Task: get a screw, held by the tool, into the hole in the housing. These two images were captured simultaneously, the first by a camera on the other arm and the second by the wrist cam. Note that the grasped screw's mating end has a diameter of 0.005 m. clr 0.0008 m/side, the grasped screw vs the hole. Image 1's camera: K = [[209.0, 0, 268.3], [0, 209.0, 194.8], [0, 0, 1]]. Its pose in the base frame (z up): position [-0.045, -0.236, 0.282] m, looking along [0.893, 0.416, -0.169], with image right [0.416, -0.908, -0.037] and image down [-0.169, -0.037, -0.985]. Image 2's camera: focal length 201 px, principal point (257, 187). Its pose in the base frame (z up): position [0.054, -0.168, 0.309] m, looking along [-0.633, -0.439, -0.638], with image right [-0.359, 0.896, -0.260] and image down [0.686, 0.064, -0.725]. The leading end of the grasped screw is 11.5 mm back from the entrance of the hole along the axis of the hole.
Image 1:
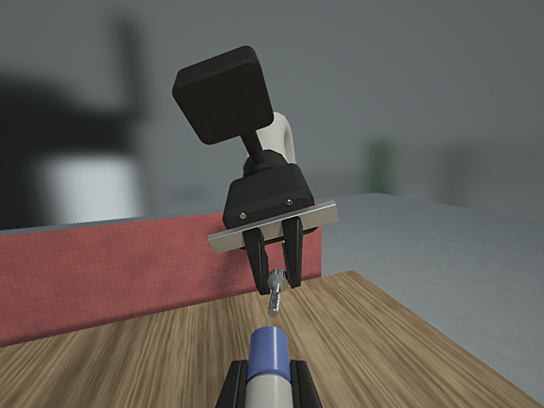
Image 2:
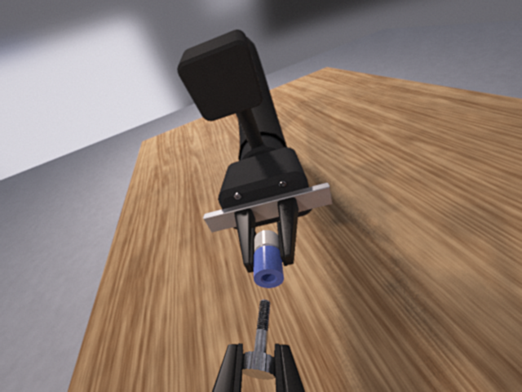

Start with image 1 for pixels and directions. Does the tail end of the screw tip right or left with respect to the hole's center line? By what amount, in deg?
9° right
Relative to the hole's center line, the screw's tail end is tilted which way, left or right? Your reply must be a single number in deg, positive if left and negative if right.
-9
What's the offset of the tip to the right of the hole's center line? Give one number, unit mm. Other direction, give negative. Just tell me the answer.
1.9
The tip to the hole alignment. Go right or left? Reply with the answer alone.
left
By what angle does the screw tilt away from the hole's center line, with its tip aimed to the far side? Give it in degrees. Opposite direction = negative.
-3
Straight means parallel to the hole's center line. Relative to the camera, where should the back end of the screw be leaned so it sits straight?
Toward the camera
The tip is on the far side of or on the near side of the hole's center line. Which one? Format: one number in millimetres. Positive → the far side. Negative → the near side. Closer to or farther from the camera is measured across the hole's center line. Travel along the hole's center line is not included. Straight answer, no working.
-0.7
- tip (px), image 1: (273, 313)
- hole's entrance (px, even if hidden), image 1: (268, 339)
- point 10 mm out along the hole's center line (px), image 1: (268, 317)
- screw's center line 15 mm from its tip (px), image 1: (276, 289)
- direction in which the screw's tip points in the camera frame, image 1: [-0.15, 0.30, -0.94]
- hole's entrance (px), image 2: (268, 278)
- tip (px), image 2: (265, 302)
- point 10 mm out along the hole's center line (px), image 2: (269, 298)
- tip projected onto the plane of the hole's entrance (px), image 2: (264, 278)
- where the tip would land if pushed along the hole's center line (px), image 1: (273, 338)
